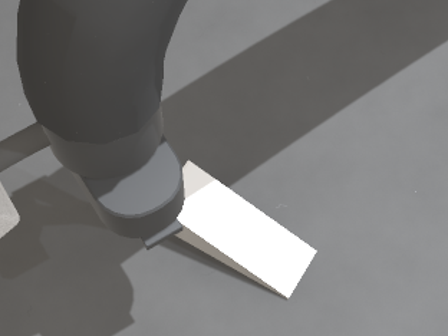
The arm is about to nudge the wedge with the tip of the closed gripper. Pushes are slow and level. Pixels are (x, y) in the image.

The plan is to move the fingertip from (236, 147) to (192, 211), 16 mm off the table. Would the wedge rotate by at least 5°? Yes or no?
Yes
